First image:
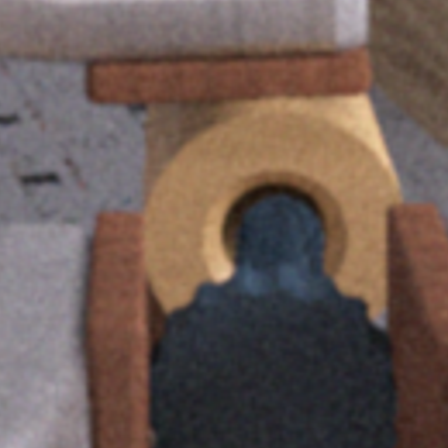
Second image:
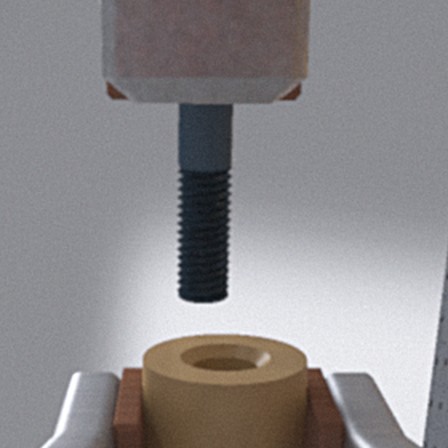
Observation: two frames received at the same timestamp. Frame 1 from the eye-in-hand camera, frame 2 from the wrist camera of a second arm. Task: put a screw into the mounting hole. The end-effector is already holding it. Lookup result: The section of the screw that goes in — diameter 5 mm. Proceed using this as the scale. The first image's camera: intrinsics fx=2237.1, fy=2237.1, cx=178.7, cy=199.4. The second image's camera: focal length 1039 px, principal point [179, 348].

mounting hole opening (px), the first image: [275, 239]
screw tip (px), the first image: [279, 237]
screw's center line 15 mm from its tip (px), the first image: [275, 335]
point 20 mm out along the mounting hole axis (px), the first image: [296, 365]
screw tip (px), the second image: [202, 296]
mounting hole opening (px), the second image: [224, 357]
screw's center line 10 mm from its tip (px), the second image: [204, 191]
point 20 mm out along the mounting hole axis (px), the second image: [227, 145]
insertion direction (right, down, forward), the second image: [0.00, 0.95, 0.30]
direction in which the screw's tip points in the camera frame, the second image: [-0.01, 0.93, 0.37]
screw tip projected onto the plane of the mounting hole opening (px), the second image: [202, 357]
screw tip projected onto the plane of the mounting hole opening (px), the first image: [274, 205]

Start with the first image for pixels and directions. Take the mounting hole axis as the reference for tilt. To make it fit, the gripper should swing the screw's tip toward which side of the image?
Left

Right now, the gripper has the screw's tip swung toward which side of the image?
Right
